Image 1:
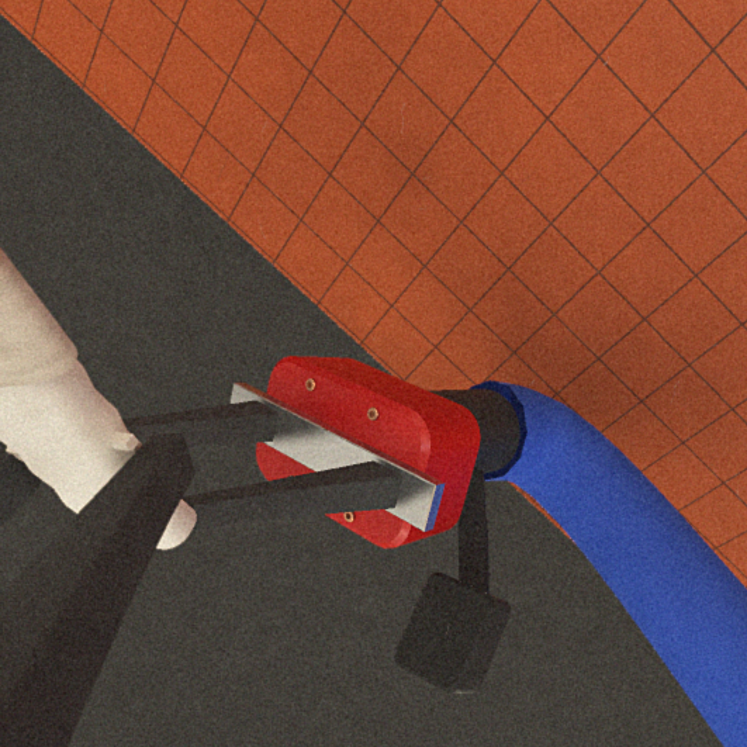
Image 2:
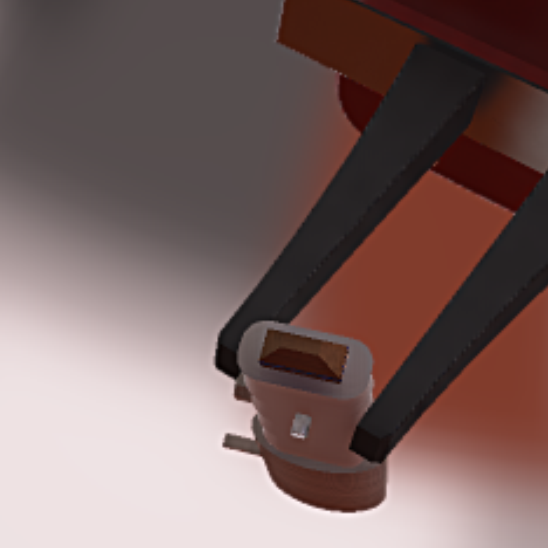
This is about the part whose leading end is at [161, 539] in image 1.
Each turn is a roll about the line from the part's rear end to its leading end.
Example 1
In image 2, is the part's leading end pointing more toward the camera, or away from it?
toward
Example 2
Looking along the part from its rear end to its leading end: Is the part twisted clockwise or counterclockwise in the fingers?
clockwise
